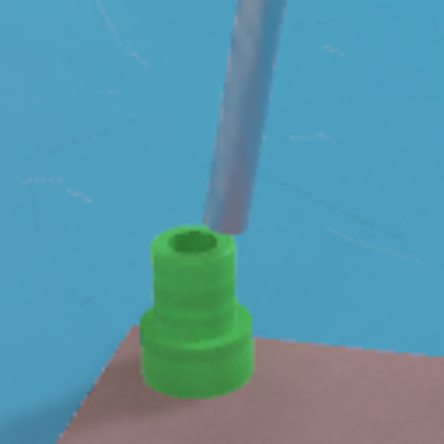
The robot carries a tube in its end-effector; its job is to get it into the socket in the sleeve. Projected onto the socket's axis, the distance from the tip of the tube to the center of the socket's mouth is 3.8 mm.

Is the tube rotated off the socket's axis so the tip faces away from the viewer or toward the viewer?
away

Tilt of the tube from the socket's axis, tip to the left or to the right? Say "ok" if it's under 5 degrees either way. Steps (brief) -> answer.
Tip at (225, 222)
30 mm back along its center line: (259, 18)
If it were straight, that would be at (218, 8)
The difference has a component of 39.8 px to the right
At about 7.99 px/mm, that's 39.8 / 7.99 = 5.0 mm
Its rear end leans asin(5.0 / 30) = 10° that way, so its tip points to the left
So: left

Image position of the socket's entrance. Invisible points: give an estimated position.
(192, 242)

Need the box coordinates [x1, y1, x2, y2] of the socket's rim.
[167, 231, 217, 253]

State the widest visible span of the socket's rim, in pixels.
50

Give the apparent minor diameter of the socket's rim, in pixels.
22

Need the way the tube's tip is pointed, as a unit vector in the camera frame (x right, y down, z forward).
[-0.15, 0.87, 0.46]

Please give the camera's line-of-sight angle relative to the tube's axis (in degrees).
59

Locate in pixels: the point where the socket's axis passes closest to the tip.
(191, 216)

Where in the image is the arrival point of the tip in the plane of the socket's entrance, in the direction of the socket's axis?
(226, 248)
